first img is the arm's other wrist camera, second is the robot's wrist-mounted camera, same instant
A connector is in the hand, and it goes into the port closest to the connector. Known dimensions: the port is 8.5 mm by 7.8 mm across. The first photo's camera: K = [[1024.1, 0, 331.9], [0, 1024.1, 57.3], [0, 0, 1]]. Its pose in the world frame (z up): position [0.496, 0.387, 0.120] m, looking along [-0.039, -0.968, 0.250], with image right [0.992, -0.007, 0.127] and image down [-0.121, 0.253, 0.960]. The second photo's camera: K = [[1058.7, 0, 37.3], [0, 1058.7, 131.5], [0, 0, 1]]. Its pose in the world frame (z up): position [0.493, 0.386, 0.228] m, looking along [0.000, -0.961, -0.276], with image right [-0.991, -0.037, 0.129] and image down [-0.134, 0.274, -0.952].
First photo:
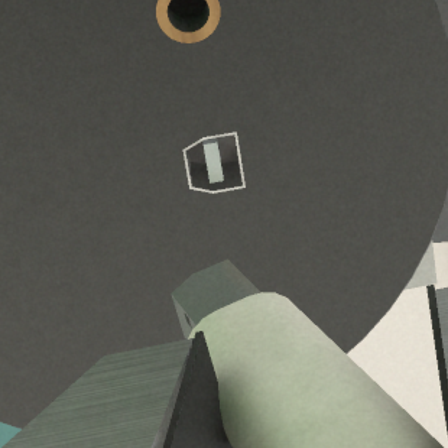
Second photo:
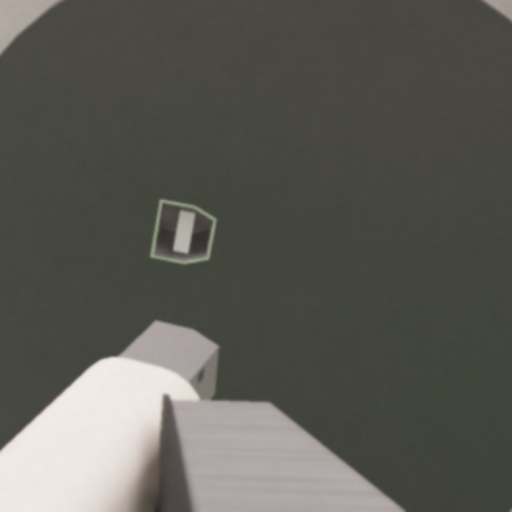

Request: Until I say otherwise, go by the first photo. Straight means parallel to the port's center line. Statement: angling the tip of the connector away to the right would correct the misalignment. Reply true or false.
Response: true

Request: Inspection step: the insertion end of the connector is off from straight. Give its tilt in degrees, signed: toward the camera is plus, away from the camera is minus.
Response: -2°

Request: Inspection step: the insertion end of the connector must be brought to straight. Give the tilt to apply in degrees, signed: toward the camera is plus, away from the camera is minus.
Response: 2°

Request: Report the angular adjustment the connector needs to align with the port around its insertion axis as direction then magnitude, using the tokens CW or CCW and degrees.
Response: CW 6

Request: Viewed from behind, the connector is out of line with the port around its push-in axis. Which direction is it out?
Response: Counterclockwise

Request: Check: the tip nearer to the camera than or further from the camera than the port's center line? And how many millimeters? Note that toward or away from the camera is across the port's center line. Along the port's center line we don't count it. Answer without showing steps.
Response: further, 1 mm
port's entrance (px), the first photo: (213, 164)
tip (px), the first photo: (206, 301)
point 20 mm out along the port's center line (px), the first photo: (219, 213)
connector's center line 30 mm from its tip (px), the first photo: (313, 426)
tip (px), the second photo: (185, 361)
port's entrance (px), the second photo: (183, 233)
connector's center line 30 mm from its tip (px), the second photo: (63, 498)
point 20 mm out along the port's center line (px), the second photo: (174, 285)
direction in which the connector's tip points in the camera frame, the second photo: [0.47, -0.21, 0.86]
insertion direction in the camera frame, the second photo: [0.19, -0.25, 0.95]
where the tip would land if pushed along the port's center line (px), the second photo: (203, 229)
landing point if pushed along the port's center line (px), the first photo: (197, 174)

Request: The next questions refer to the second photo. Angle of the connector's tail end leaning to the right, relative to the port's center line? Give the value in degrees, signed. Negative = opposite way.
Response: -17

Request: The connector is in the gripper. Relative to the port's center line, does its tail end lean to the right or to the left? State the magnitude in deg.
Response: left, 17 degrees
